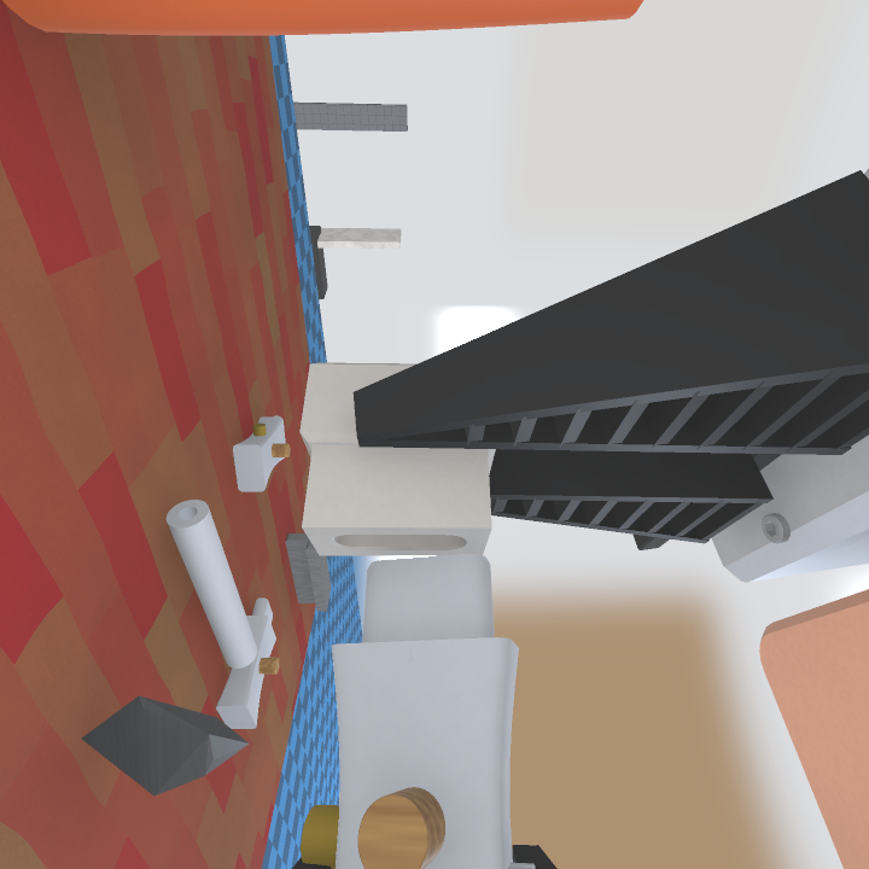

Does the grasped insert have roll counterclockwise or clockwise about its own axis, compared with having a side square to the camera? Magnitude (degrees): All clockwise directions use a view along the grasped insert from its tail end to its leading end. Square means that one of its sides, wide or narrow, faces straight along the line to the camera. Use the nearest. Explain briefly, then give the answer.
Across its leading end, its midline runs from (372, 566) to (486, 558)
Square to the camera, that would run from (368, 562) to (486, 562)
So it's rolled about 15° counterclockwise
Final answer: 15 degrees counterclockwise
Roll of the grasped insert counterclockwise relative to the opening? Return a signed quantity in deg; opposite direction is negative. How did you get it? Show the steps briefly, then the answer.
Across its leading end, its midline runs from (372, 566) to (486, 558)
Matched to the opening, that would run from (368, 562) to (486, 562)
So it's rolled about 15° counterclockwise
Final answer: +15
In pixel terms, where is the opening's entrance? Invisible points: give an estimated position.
(399, 542)
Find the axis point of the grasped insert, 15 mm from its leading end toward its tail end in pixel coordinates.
(427, 692)
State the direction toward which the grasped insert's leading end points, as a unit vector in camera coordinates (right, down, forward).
[0.00, -0.87, 0.50]
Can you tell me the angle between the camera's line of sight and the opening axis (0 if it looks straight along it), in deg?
72
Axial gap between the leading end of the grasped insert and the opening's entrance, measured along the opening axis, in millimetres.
2.2 mm
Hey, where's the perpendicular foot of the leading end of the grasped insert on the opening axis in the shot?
(398, 559)
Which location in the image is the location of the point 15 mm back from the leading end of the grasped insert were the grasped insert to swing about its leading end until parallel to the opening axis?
(427, 692)
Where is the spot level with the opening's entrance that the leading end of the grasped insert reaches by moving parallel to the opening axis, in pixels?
(428, 545)
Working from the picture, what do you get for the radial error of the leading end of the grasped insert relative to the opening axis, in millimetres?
3.9
